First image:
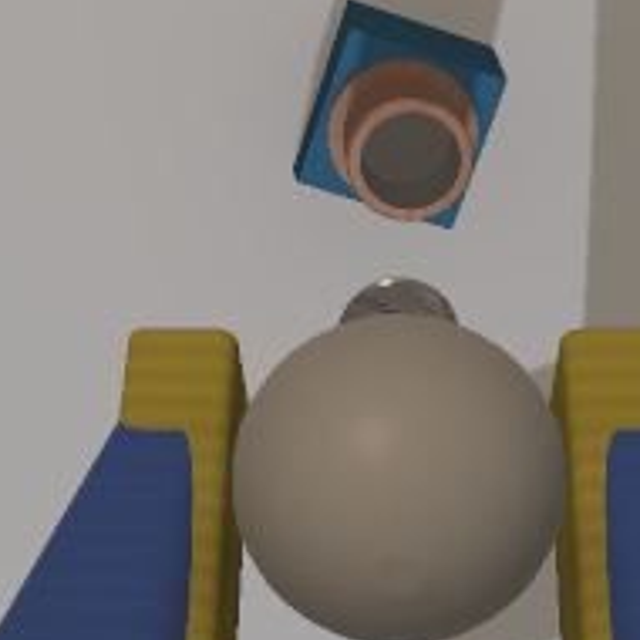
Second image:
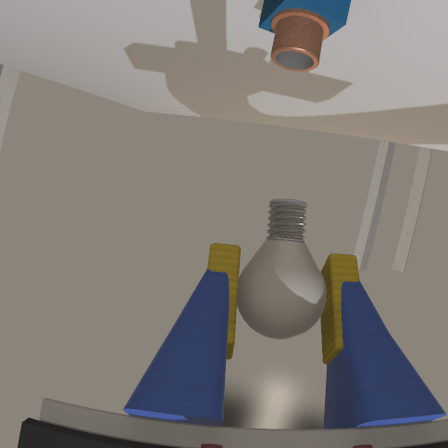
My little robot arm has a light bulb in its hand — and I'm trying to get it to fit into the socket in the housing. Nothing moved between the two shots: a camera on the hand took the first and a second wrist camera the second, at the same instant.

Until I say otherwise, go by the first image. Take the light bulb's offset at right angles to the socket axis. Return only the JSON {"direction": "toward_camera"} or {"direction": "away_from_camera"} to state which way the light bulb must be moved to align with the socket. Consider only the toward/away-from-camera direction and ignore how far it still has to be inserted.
{"direction": "toward_camera"}
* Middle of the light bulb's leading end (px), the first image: [399, 330]
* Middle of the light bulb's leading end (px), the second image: [288, 202]
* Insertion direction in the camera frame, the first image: [-0.07, -0.26, 0.96]
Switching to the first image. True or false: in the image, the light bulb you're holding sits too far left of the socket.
True
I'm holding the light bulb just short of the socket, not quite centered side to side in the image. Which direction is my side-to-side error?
Leftward.
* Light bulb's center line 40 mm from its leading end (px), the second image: [277, 335]
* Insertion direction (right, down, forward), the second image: [0.16, -0.98, 0.14]
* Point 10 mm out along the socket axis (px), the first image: [417, 183]
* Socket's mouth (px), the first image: [410, 161]
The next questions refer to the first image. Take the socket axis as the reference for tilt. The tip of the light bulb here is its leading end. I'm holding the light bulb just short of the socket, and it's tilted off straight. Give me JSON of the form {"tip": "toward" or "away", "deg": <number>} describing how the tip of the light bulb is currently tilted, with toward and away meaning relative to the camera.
{"tip": "toward", "deg": 2}
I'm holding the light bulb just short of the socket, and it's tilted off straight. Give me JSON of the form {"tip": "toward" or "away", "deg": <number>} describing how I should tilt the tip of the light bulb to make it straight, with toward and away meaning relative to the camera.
{"tip": "away", "deg": 2}
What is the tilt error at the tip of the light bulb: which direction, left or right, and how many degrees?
Right, 5°
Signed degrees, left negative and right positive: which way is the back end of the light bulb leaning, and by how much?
-5°
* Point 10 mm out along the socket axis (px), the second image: [290, 86]
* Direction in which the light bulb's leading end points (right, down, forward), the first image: [0.00, -0.31, 0.95]
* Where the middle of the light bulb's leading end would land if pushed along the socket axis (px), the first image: [372, 184]
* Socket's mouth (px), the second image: [294, 60]
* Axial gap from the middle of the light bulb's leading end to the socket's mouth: 48.2 mm
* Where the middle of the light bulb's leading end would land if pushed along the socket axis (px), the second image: [310, 59]
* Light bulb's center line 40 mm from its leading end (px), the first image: [399, 570]
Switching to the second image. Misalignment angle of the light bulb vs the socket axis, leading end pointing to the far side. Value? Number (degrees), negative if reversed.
2
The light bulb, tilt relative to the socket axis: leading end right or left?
Left
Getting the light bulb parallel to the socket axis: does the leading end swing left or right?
Right
